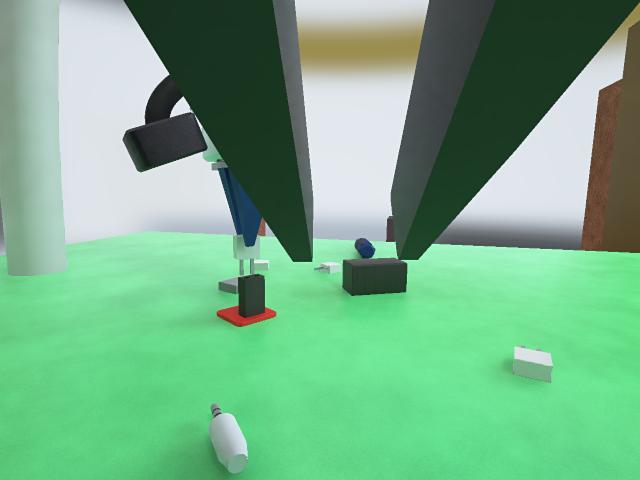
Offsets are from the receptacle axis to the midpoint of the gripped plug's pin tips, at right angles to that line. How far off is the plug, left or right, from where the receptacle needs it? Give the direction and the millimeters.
3.2 mm left
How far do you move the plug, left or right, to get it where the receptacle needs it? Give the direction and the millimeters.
3.2 mm right
